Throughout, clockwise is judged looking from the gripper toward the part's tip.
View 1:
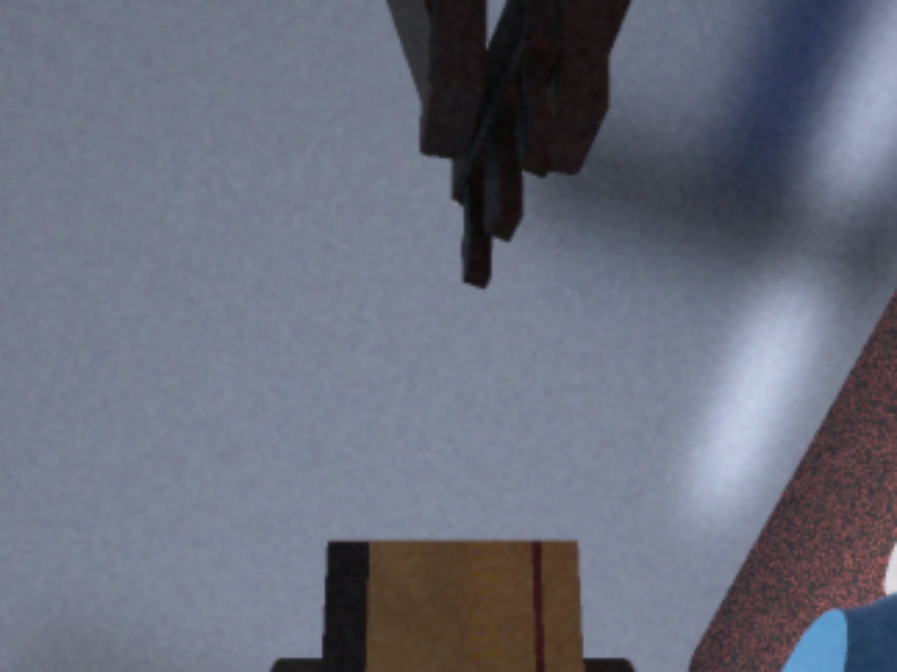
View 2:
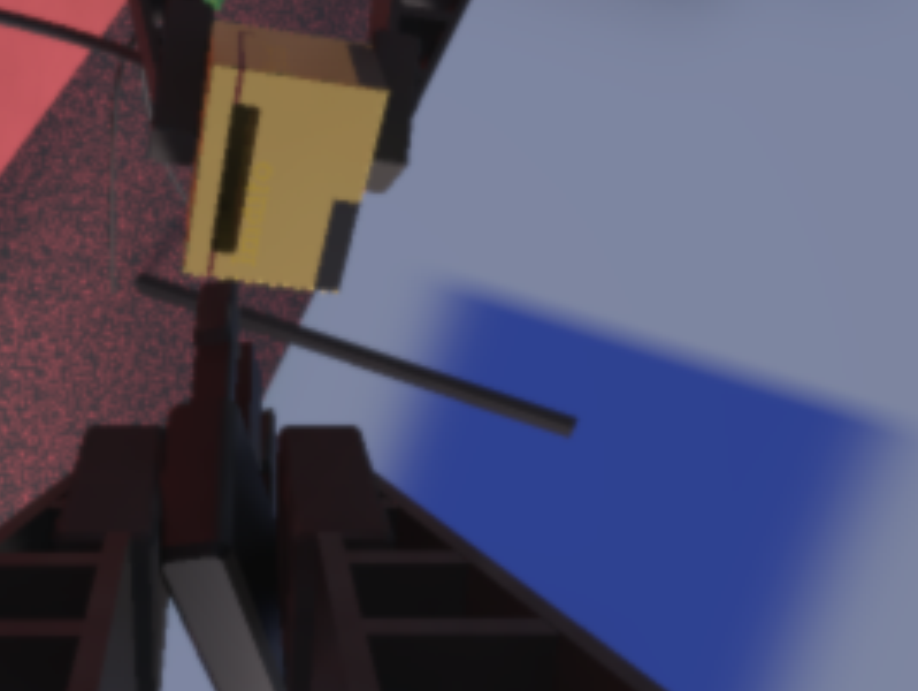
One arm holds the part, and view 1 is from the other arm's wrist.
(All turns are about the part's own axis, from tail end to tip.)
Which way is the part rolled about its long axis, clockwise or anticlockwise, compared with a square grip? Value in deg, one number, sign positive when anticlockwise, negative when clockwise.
14
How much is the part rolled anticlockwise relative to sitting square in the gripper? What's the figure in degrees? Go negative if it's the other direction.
14
